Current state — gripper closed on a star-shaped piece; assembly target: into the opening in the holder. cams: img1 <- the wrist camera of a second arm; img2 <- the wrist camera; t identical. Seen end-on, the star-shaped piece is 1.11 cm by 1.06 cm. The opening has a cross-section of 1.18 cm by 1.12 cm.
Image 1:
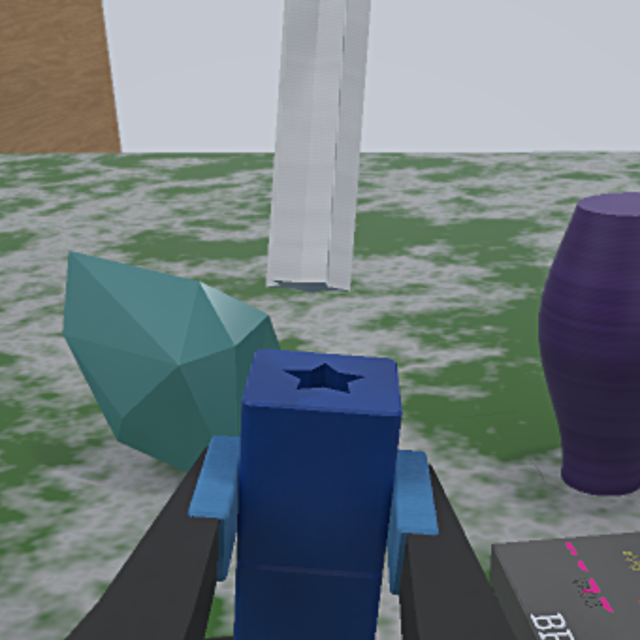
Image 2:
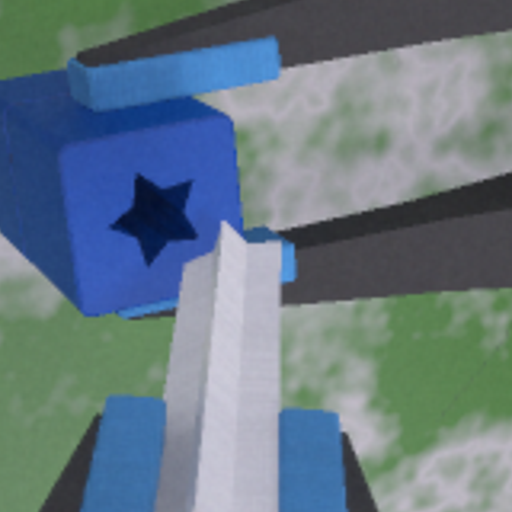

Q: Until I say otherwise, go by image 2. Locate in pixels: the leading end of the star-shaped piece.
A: (236, 268)

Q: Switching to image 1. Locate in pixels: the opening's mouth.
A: (324, 378)

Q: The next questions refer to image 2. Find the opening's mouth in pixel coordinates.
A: (157, 217)

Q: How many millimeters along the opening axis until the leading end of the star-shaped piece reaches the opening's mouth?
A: 13.8 mm

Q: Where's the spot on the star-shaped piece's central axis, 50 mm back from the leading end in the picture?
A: (222, 462)

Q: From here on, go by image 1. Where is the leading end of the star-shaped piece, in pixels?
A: (305, 286)

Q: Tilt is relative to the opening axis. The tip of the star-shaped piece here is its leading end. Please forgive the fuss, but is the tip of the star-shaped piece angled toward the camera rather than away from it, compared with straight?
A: Yes

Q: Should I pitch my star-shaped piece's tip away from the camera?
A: Yes.

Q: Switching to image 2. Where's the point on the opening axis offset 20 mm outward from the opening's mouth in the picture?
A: (218, 262)

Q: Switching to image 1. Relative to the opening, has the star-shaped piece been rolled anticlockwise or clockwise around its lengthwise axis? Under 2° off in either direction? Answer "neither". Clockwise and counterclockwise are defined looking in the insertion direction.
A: clockwise

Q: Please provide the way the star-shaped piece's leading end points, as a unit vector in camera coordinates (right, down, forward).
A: [-0.07, 0.99, 0.09]

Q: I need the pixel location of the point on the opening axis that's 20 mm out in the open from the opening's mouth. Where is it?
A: (335, 232)

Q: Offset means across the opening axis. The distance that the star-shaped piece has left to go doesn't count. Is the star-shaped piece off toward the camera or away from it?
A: toward

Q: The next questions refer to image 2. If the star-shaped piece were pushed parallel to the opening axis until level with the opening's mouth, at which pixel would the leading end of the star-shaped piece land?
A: (193, 237)

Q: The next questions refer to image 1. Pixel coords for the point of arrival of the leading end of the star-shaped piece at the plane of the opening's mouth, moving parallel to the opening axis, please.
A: (298, 387)

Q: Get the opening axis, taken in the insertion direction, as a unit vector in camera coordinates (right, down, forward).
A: [-0.06, 0.88, 0.48]

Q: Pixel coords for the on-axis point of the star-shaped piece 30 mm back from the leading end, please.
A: (321, 43)

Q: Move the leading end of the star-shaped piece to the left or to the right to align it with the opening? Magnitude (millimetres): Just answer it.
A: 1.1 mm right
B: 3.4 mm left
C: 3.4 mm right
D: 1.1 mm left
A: C

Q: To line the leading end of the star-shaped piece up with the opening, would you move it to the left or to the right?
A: right
